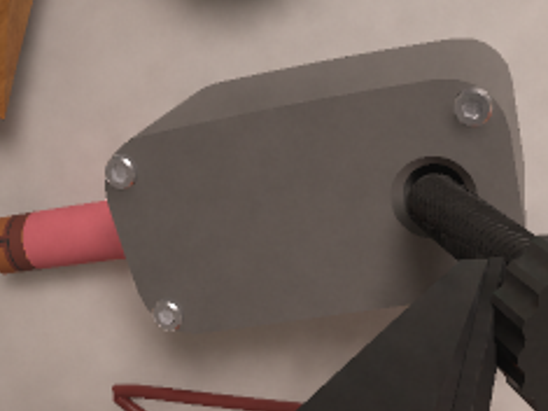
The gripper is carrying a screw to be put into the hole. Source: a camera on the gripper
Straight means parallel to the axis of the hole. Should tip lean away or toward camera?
toward
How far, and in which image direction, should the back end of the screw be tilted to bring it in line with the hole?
24° to the left
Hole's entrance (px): (433, 198)
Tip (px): (432, 200)
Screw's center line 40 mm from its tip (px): (539, 283)
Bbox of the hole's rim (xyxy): [401, 167, 466, 228]
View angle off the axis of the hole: 21°
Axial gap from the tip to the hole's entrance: 2.1 mm
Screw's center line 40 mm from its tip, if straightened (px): (403, 312)
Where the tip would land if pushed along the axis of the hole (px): (433, 195)
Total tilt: 26°
